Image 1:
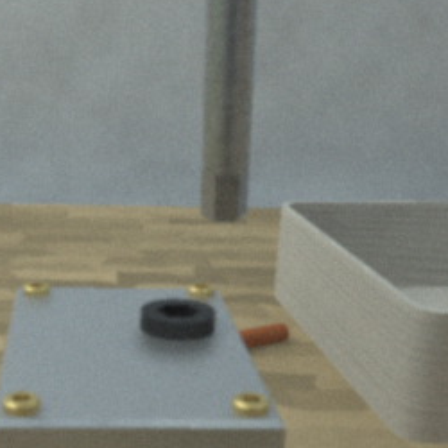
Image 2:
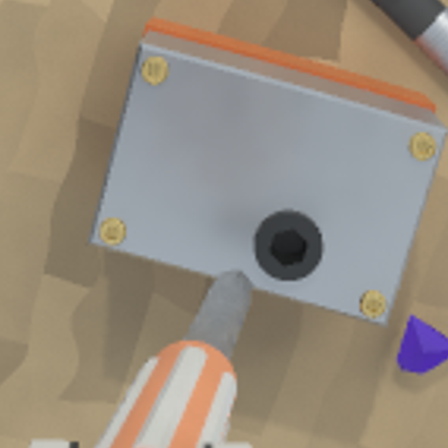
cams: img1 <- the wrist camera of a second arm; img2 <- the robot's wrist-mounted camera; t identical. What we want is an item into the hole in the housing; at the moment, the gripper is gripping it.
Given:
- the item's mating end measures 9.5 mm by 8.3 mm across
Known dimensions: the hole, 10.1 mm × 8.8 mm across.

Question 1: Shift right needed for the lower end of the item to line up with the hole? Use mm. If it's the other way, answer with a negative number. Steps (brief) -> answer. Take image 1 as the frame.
Tip at x=223, y=216, hole at x=178, y=310
Gap along the axis ≈ 24.6 mm
Pushed straight in, it lands at x=216, y=328
Its miss has a component of 39.1 px right
Scale that way ≈ 4.55 px/mm
Offset = 39.1 / 4.55 = 8.6 mm
Answer: -8.6

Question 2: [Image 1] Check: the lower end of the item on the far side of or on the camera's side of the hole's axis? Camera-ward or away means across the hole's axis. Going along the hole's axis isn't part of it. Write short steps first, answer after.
Image 1: tip at x=223, y=216, hole at x=178, y=310
Image 2: tip at x=233, y=287, hole at x=288, y=247
Let g be the gap along the axis, d the offset away from image 1's camera, and s the offset to the right in image 1
s ≈ 8.6 mm
In image 1 it looks 19.8 mm out along the axis: 0.95 g + 0.33 d - 0.01 s = 19.8
In image 2 it looks -13.6 mm across the axis (right is positive): 0.86 d - 0.51 s = -13.6
Solving: g = 24.7 mm, d = -10.7 mm
Answer: Camera's side

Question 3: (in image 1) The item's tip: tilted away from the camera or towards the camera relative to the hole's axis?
Away

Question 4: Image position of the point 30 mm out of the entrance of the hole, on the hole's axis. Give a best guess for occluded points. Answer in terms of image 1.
x=184, y=179

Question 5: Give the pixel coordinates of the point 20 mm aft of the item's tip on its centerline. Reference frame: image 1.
x=227, y=119

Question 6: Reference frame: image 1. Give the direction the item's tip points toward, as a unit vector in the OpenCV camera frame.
[0.03, 0.91, 0.42]

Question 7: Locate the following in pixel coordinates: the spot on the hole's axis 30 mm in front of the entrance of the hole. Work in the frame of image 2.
x=292, y=279

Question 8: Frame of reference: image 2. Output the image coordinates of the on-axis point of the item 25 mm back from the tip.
x=223, y=311

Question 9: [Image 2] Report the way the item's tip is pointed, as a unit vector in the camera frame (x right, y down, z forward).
[0.20, -0.27, 0.94]

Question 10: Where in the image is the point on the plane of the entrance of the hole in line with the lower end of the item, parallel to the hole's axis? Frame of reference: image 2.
x=235, y=261
